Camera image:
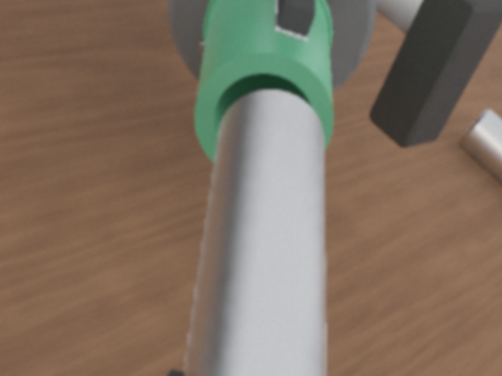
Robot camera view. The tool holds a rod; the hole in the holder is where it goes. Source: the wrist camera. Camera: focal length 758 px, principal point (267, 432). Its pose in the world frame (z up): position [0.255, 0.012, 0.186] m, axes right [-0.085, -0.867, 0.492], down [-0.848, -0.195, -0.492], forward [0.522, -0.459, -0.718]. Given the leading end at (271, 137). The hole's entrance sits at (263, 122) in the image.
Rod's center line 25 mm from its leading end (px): (267, 191)
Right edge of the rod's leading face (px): (316, 139)
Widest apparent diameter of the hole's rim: 100 px
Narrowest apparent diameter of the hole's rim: 94 px
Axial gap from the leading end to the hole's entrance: 16.9 mm
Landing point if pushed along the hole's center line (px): (272, 105)
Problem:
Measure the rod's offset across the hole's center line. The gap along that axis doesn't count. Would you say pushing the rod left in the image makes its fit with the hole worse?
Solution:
No
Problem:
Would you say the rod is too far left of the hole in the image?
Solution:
No
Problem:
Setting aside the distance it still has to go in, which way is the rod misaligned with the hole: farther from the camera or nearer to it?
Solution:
Nearer
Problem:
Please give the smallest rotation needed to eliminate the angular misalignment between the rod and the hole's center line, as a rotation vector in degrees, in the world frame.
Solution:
[0, 1, 1]
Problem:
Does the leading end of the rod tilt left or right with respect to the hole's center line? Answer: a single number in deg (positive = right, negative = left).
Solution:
1
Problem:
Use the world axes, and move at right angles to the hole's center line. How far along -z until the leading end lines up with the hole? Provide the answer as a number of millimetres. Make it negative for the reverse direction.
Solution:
5.8
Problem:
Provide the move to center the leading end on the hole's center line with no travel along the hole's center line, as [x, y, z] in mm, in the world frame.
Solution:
[-0.4, -0.5, -5.8]
